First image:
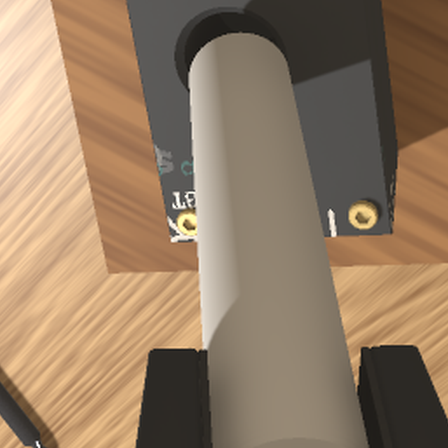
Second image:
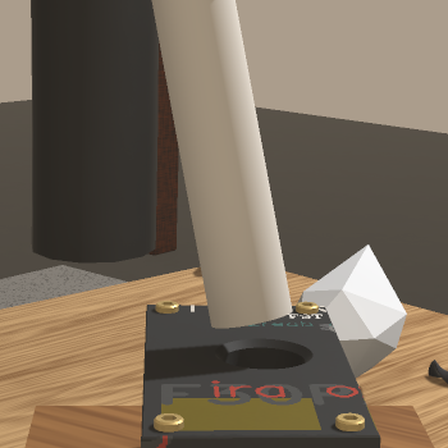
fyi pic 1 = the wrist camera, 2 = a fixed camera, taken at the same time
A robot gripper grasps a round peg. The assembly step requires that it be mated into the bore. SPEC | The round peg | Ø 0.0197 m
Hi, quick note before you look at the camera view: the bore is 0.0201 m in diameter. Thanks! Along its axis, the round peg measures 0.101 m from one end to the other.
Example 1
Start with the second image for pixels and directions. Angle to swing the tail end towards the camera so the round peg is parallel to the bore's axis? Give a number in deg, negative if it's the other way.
7
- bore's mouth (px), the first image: (230, 60)
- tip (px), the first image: (238, 77)
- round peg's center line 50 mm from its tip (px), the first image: (259, 233)
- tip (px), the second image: (252, 318)
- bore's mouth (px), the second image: (263, 353)
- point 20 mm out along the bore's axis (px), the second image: (266, 271)
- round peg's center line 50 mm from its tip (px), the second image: (214, 111)
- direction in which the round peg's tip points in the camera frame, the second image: [0.18, 0.98, -0.01]
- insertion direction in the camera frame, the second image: [-0.03, 0.99, 0.11]
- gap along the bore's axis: 8.6 mm
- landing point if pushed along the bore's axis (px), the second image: (250, 353)
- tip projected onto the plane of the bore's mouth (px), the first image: (245, 60)
